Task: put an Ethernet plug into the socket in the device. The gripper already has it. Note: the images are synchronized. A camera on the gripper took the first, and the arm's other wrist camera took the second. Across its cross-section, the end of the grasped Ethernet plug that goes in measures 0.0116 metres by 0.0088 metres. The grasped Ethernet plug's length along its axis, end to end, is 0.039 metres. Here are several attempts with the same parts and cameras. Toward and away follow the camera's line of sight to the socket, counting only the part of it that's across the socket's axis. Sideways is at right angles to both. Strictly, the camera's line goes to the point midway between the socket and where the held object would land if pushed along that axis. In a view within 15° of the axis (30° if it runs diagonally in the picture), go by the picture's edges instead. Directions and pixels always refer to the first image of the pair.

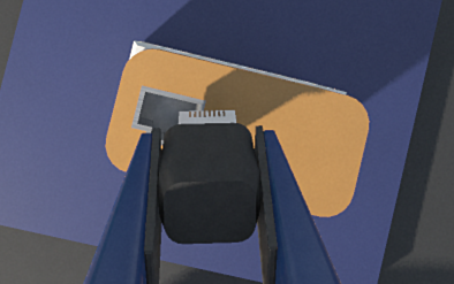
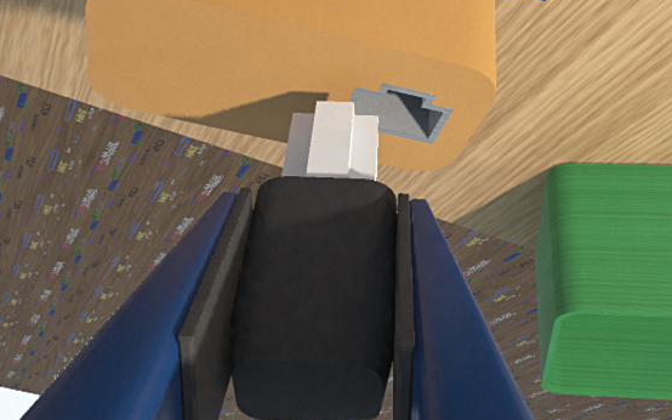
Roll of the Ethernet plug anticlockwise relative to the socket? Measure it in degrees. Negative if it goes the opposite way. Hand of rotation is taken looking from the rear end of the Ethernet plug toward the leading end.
15
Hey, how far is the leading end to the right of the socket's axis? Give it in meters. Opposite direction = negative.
0.0081
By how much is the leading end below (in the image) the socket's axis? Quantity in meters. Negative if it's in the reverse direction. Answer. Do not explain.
0.0020

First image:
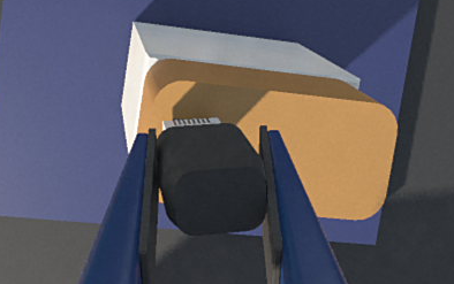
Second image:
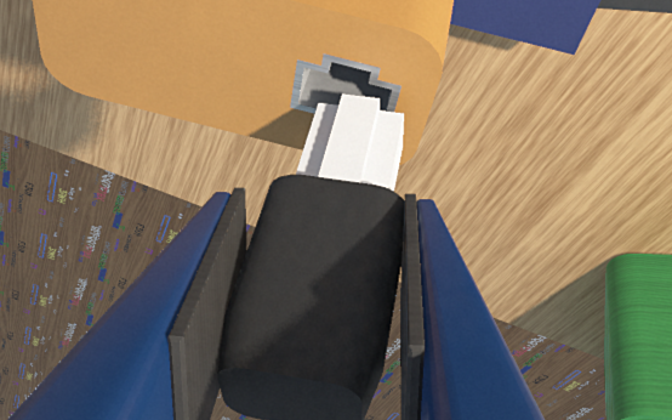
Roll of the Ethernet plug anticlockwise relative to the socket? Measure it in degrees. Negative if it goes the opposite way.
10
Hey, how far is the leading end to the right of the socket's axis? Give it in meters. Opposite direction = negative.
-0.0015
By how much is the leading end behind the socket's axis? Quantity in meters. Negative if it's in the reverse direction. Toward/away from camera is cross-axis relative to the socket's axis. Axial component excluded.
-0.0036

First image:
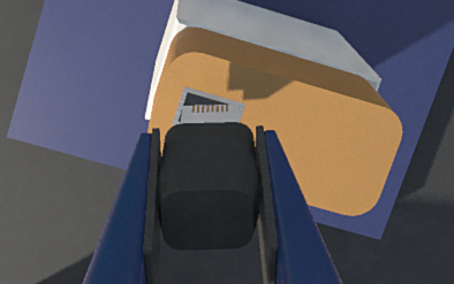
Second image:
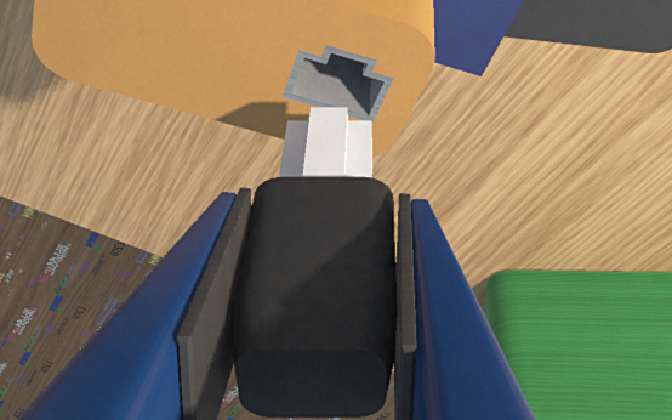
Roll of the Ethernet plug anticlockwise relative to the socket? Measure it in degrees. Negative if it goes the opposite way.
19
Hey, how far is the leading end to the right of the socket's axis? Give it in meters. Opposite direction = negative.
0.0004
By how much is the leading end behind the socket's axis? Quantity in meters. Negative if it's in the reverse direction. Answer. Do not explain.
-0.0019

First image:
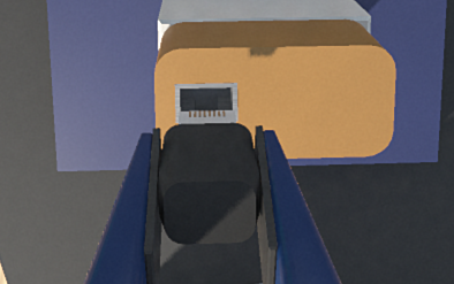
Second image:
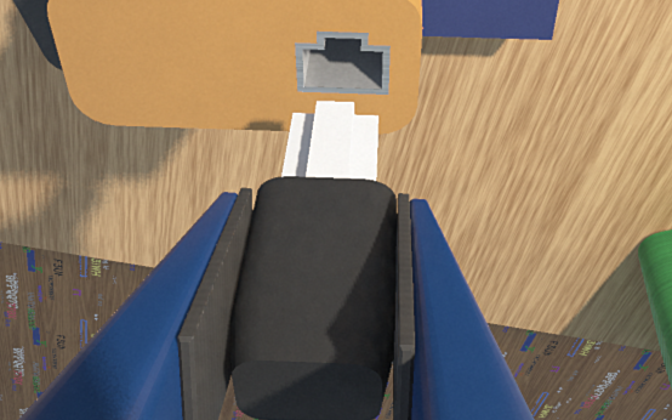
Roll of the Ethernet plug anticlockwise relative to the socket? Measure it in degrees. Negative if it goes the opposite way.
0
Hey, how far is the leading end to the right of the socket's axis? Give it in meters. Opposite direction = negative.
0.0000
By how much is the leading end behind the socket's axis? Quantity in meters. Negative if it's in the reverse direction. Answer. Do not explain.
0.0000

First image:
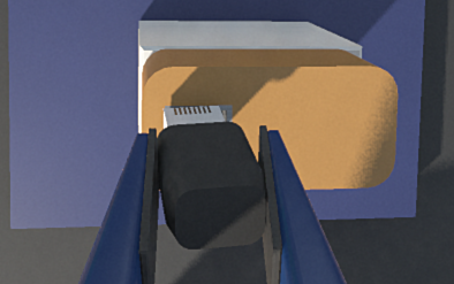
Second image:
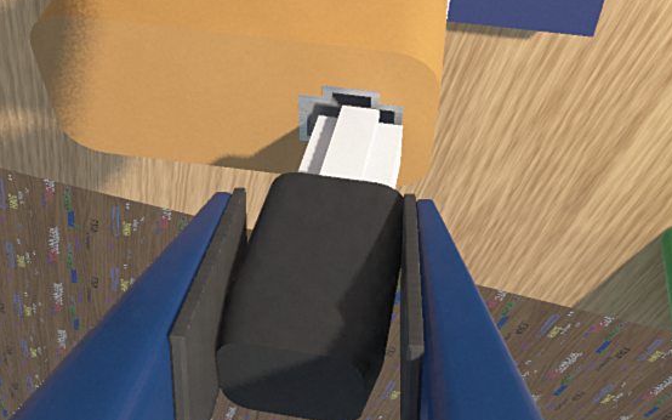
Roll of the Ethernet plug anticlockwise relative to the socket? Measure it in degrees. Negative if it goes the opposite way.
2
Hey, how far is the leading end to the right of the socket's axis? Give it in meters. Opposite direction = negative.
-0.0016
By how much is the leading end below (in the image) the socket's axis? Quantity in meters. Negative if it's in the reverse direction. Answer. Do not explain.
-0.0016
